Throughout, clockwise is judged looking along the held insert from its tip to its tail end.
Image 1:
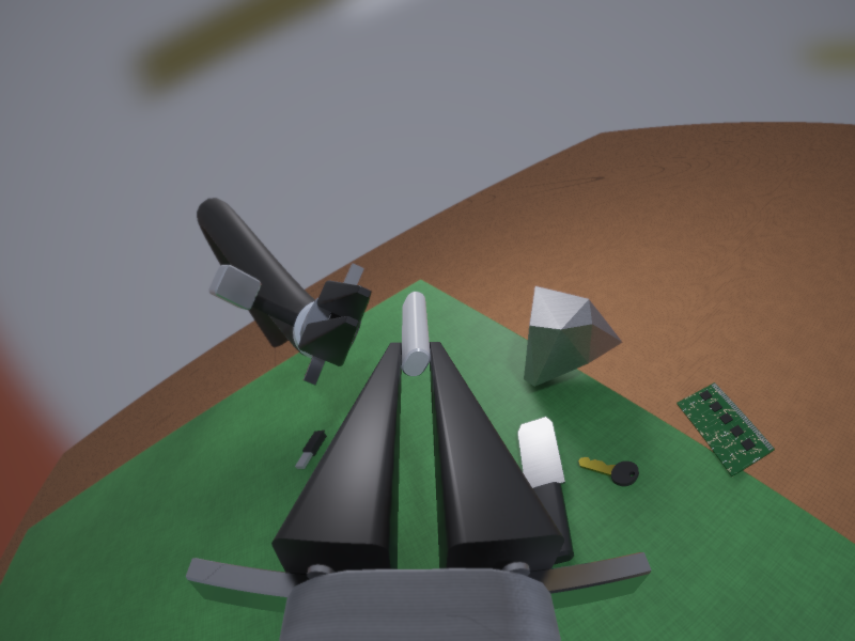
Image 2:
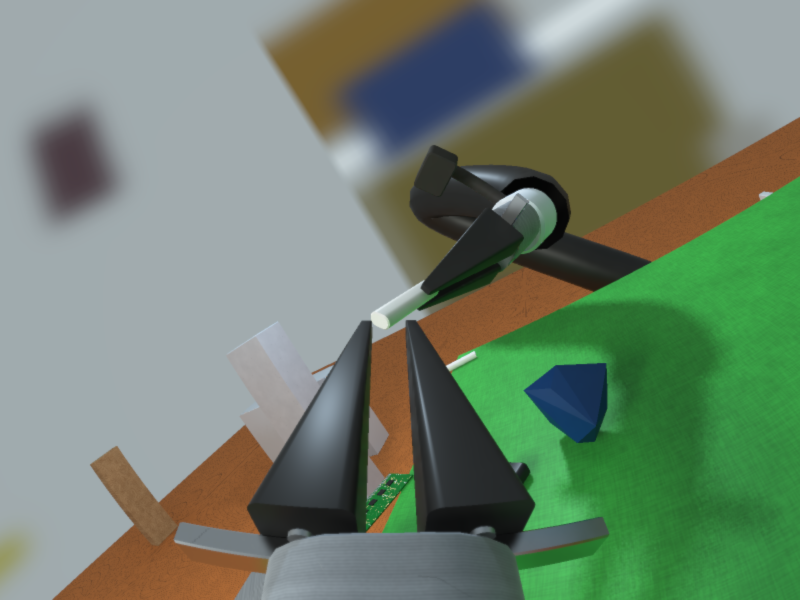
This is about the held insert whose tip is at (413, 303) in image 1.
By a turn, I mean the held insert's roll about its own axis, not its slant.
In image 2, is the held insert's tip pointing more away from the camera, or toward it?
toward
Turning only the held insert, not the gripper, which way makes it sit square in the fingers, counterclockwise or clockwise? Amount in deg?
clockwise, 26.3 degrees
